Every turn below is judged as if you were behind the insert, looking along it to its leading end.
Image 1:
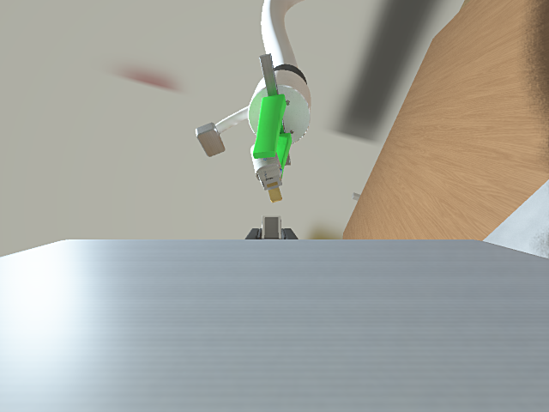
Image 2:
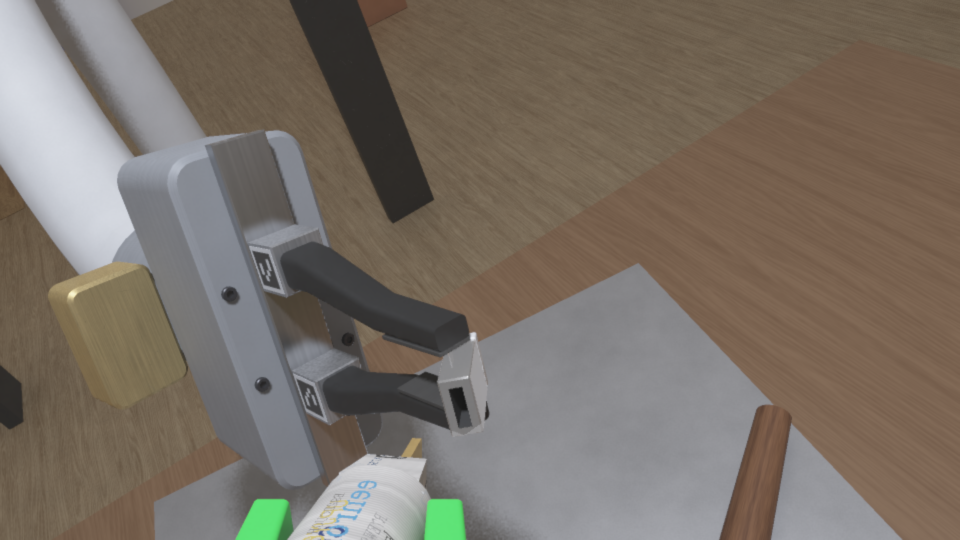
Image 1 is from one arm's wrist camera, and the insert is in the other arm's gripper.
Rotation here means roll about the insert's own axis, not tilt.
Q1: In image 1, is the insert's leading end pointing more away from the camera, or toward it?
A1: Toward
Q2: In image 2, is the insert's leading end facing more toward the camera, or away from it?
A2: Away
